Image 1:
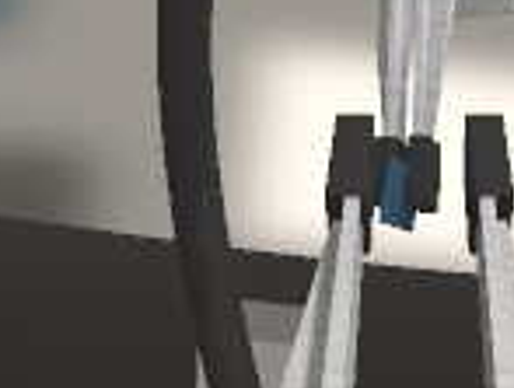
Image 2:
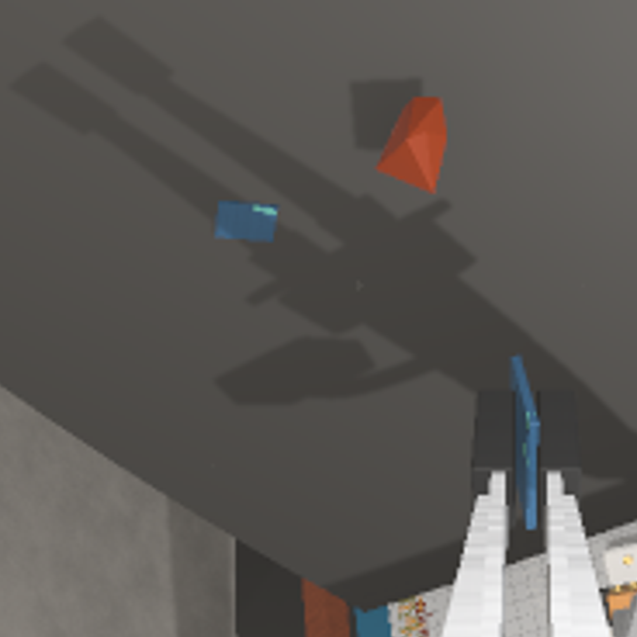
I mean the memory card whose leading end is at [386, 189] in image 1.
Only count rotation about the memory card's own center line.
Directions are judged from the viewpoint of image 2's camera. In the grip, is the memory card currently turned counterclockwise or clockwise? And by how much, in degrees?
counterclockwise, 9°
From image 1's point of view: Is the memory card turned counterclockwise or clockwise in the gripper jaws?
clockwise
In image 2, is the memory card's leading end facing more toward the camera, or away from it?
away
